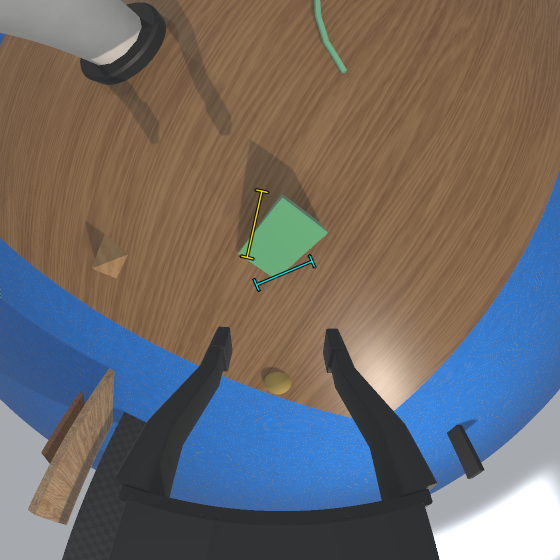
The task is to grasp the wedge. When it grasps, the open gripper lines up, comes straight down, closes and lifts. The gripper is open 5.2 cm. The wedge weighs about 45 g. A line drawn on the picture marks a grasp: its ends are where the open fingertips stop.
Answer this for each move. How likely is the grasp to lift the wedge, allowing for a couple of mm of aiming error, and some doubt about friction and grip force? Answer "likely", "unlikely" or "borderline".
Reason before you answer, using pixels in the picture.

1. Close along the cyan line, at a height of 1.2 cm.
Open fingertips: [256, 284] and [312, 261]
Way in: clear.
The fingers overlap it by 0.5 cm from their tips.
They meet a corner or a slope.
That's too steep for friction to hold.
Answer: unlikely
